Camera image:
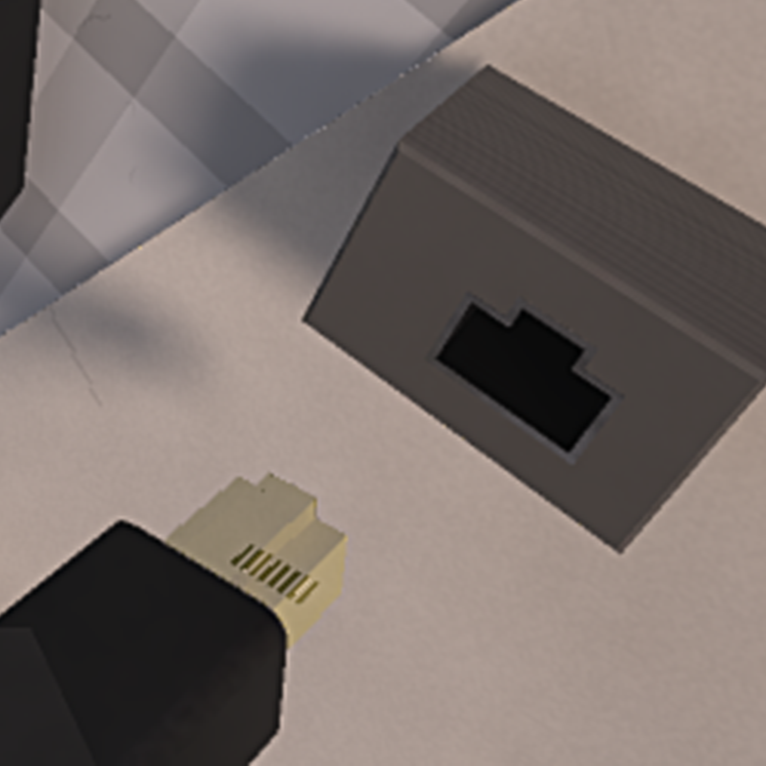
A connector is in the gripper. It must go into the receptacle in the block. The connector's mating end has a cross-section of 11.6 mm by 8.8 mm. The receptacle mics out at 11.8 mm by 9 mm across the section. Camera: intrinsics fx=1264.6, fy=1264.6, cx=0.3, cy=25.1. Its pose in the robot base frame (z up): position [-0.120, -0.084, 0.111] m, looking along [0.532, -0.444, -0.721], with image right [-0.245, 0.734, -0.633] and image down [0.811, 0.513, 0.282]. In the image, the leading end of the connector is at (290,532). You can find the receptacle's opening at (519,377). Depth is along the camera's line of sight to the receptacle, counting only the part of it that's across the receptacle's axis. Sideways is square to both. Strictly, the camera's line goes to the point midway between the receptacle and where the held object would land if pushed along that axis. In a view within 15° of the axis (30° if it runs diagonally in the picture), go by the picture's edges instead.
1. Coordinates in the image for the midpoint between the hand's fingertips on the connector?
(0,738)

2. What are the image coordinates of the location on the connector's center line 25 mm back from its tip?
(123,691)

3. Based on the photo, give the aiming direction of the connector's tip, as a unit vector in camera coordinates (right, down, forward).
[0.69, -0.24, 0.68]

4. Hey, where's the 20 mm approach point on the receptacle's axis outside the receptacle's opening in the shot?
(419,520)

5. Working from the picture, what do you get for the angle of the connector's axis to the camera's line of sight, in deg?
47°

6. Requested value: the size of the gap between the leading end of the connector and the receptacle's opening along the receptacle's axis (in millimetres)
1 mm

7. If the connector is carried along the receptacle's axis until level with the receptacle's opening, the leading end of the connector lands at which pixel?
(293,528)

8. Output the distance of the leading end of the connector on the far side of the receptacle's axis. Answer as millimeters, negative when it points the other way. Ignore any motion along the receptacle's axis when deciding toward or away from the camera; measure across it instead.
+30

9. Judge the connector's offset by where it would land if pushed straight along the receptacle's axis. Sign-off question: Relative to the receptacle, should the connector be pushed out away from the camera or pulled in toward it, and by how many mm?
In toward the camera, 30 mm

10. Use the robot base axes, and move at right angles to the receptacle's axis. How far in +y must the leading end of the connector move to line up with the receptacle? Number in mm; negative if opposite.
+8

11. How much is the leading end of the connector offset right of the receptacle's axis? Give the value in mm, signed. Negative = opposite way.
-7

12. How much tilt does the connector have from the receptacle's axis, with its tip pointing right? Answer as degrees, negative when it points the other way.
+5

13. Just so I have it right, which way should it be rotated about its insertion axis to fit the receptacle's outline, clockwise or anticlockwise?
Clockwise

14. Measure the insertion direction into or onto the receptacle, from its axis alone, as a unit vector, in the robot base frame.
[0.00, 0.00, -1.00]

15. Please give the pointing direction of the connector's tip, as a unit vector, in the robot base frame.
[0.00, 0.08, -1.00]
